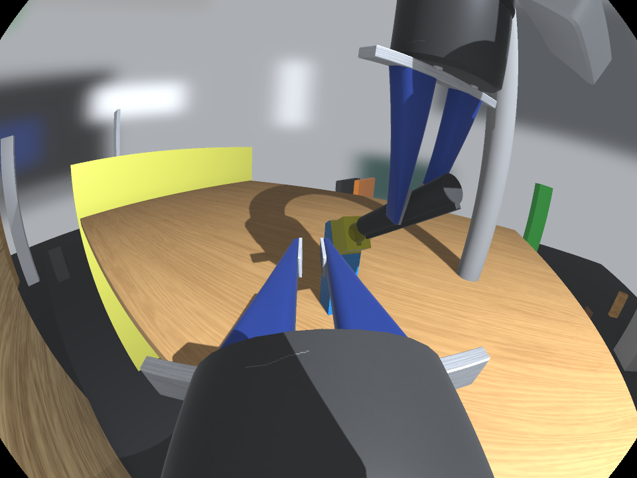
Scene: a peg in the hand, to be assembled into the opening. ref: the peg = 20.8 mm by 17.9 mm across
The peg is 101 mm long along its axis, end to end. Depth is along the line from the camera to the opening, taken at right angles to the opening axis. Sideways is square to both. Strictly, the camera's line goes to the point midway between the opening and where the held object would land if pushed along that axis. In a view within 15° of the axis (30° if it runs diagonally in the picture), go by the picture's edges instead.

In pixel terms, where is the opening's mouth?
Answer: [357, 232]
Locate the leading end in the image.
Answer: [365, 225]
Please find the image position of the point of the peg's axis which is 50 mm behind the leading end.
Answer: [399, 211]
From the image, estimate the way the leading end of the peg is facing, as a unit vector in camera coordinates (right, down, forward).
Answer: [-0.32, 0.16, 0.93]
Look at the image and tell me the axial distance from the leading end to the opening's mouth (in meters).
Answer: 0.0072 m
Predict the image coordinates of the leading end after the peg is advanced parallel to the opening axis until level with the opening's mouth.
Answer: [361, 227]
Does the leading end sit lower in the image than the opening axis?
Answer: no
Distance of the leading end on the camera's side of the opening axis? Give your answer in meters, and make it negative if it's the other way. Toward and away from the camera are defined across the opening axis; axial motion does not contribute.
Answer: -0.0059
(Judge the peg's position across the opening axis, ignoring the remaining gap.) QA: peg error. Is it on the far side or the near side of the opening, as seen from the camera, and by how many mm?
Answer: Far side, 5.9 mm
